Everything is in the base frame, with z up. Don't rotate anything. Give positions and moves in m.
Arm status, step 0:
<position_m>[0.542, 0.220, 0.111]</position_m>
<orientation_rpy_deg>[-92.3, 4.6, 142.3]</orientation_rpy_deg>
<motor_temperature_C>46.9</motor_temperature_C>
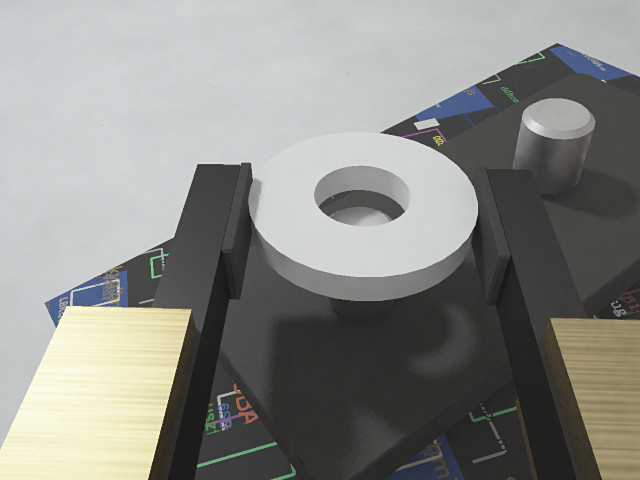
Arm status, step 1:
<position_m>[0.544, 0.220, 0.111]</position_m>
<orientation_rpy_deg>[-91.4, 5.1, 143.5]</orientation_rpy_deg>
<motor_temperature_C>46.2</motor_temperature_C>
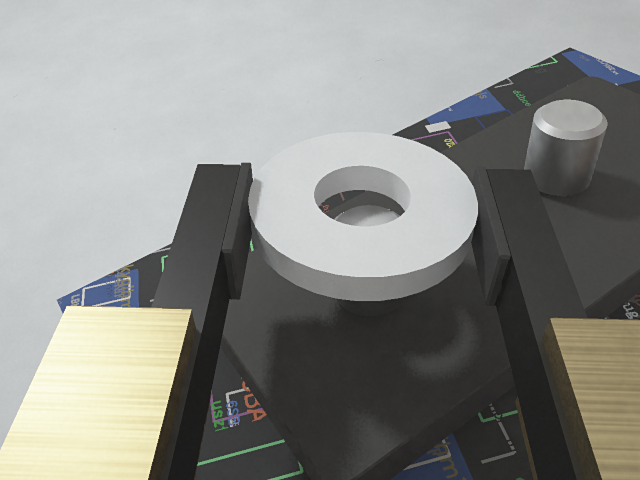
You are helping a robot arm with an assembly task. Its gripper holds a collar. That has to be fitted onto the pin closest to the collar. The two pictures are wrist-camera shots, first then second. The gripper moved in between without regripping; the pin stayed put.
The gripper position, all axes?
[0.544, 0.220, 0.111]
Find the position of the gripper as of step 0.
[0.542, 0.220, 0.111]
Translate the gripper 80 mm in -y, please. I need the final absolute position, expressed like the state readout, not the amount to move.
[0.544, 0.140, 0.111]
